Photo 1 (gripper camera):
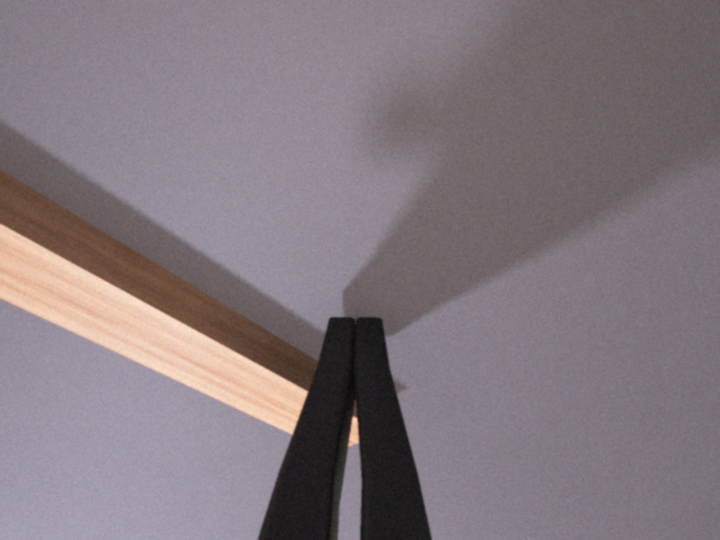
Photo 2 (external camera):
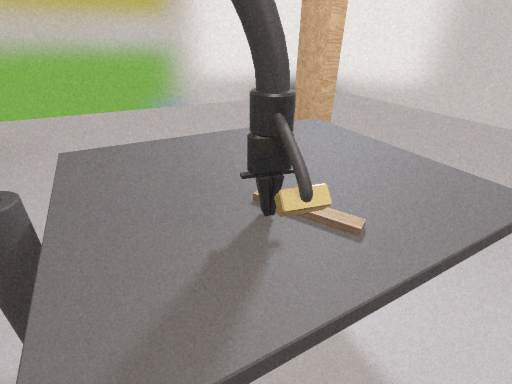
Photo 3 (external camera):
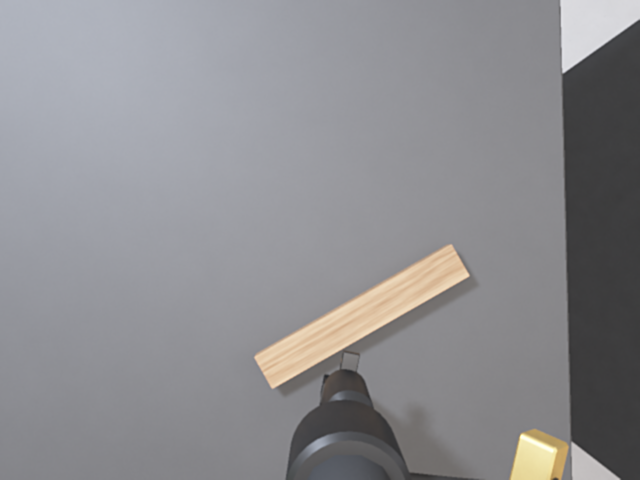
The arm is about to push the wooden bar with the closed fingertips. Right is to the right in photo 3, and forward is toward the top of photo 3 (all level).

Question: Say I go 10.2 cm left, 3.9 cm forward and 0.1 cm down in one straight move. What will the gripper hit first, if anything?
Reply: The wooden bar
